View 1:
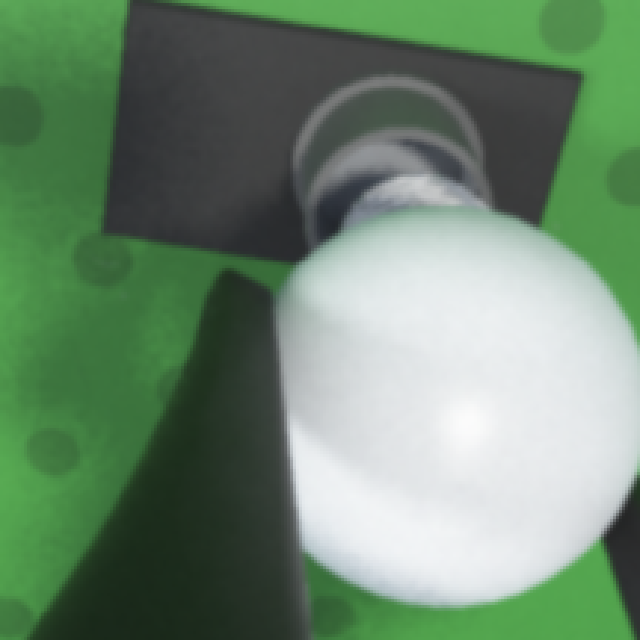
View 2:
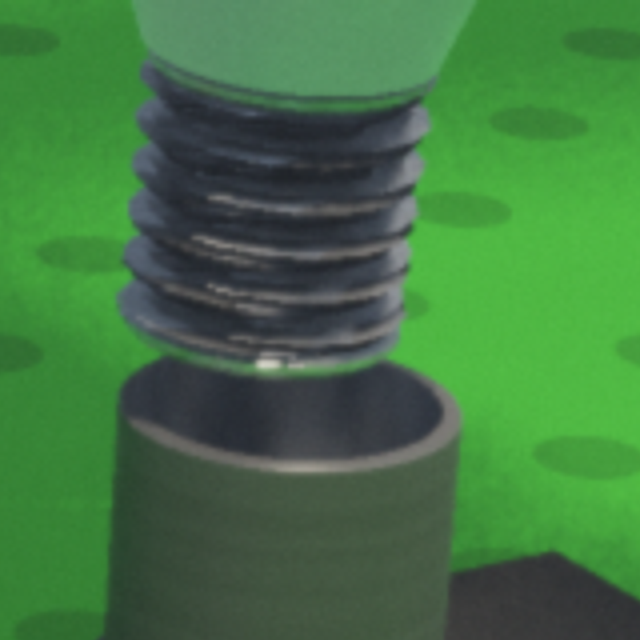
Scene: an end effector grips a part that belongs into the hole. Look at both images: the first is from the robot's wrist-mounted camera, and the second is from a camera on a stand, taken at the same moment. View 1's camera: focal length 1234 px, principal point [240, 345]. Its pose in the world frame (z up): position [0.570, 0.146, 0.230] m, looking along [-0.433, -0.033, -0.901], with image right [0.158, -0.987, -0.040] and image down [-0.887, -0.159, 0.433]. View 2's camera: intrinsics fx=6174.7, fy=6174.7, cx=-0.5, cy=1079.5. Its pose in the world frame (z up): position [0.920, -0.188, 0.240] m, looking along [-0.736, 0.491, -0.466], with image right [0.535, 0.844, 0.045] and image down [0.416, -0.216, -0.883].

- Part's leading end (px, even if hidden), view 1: [416, 247]
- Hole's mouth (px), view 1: [398, 219]
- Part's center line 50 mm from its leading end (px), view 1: [436, 384]
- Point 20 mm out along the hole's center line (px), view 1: [409, 265]
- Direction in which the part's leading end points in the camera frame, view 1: [0.08, -0.41, 0.91]
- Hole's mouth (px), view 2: [290, 402]
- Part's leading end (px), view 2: [258, 330]
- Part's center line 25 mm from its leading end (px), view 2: [289, 58]
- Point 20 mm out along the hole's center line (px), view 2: [305, 188]
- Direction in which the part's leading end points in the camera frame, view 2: [-0.09, 0.89, 0.46]
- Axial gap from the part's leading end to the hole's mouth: 6.6 mm
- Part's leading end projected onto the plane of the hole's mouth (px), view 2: [253, 400]
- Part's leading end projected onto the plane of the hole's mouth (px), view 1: [412, 232]
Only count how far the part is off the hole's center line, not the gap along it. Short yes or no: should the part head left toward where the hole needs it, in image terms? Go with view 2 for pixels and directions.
No
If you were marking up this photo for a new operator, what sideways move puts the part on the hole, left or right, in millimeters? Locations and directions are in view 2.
Right, 3.3 mm
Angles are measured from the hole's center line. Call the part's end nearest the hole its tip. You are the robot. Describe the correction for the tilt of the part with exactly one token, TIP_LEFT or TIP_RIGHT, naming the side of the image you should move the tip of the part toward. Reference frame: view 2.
TIP_RIGHT
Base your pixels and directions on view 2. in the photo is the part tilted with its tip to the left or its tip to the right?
left
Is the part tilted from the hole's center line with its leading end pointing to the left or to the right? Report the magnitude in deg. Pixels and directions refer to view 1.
Right, 1.9°
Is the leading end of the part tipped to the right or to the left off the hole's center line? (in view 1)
Right
